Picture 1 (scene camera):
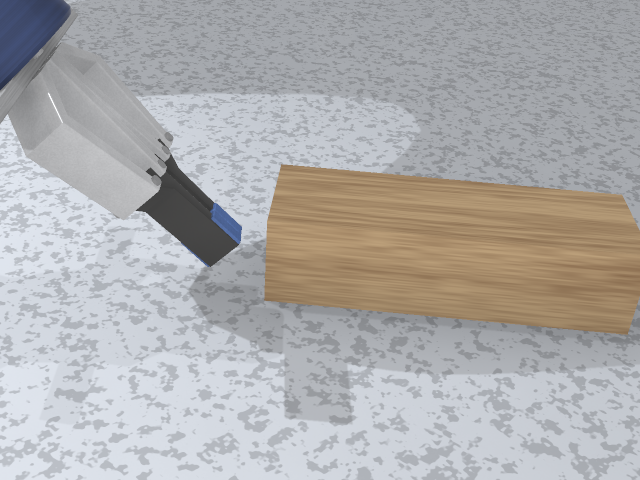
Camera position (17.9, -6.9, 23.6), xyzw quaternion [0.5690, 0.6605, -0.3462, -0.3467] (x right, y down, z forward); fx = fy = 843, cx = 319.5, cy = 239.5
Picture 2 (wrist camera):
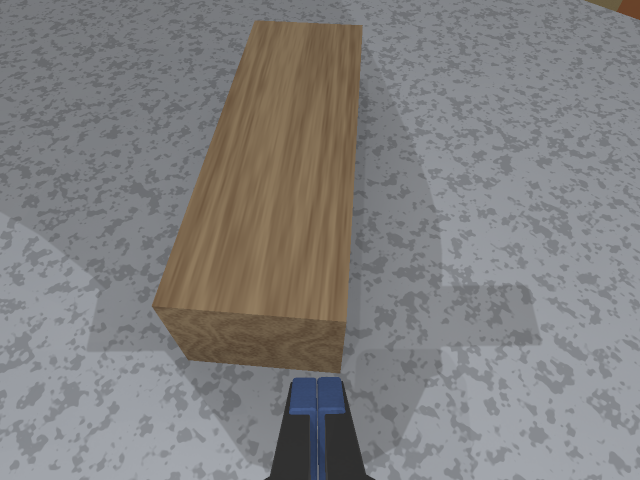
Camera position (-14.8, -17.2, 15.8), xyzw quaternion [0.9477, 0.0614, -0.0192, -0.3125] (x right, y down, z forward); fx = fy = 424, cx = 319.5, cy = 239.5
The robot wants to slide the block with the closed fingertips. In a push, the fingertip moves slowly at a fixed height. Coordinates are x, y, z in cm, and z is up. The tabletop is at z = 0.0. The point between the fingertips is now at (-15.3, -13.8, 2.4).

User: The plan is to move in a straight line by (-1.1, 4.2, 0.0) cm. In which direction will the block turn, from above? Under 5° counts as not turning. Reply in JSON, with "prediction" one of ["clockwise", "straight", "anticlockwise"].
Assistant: {"prediction": "straight"}

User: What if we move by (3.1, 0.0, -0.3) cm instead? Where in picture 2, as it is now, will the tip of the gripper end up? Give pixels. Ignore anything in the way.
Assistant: (417, 425)

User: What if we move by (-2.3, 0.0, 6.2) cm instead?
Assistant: (193, 303)
